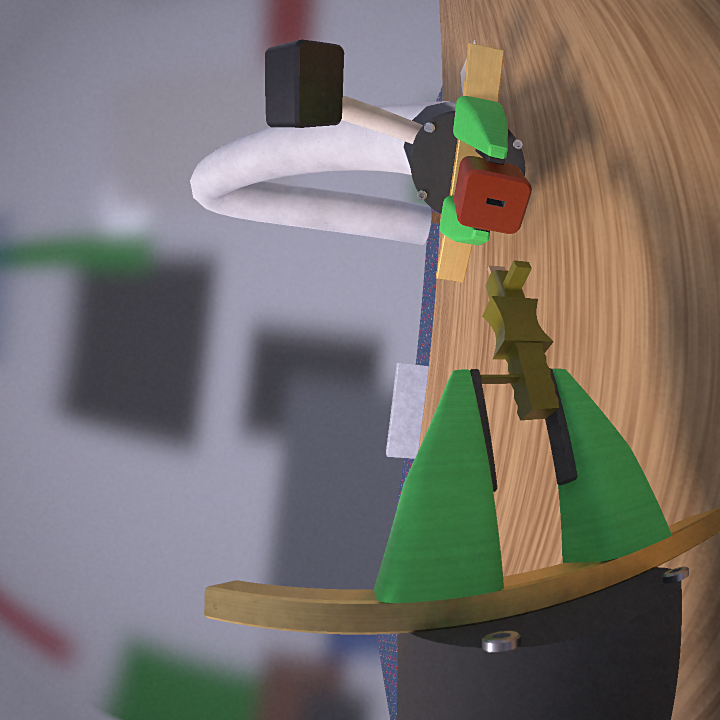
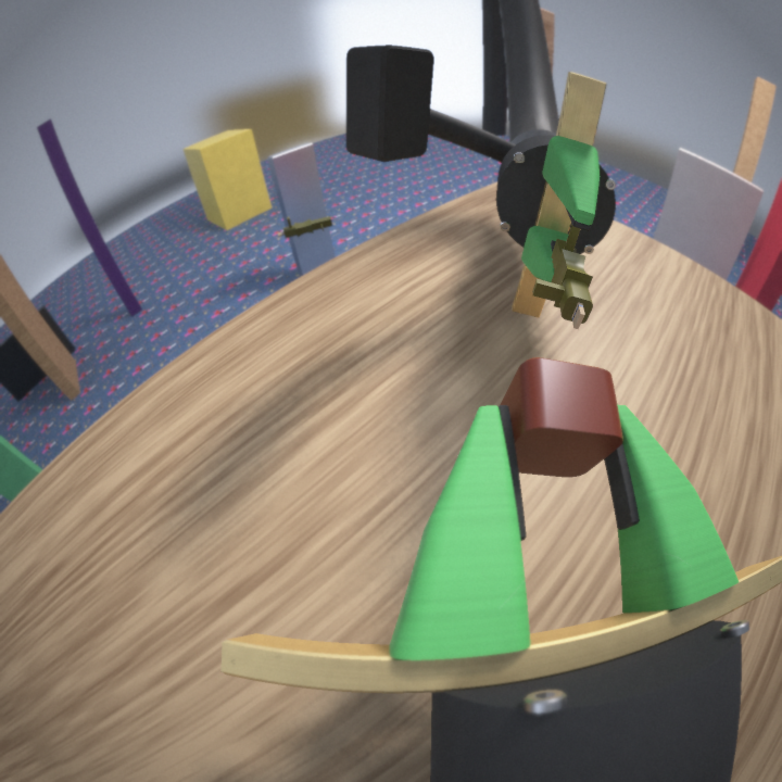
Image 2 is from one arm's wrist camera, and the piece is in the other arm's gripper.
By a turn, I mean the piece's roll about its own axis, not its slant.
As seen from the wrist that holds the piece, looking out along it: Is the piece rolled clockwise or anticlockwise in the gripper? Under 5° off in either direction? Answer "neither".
neither
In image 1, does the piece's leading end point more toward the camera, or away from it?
away
